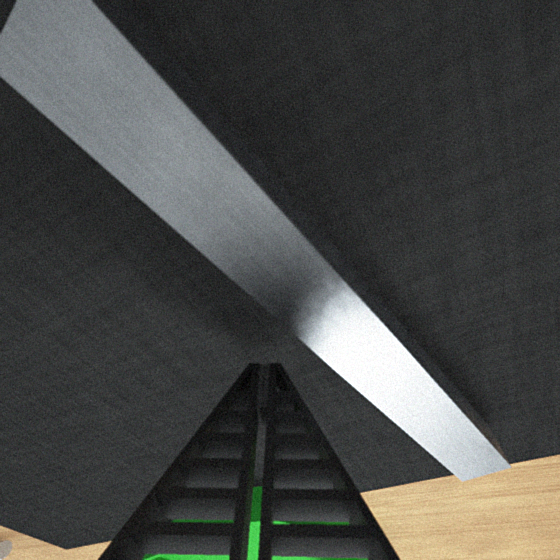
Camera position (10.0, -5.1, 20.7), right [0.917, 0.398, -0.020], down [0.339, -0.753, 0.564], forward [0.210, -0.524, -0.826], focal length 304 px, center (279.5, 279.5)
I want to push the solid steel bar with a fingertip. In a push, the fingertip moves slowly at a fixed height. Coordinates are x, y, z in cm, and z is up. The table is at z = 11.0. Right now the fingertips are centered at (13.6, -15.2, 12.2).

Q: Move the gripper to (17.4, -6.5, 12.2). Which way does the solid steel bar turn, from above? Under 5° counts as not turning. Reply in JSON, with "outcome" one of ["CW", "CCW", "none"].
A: {"outcome": "CW"}

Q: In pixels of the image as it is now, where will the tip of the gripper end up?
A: (489, 238)
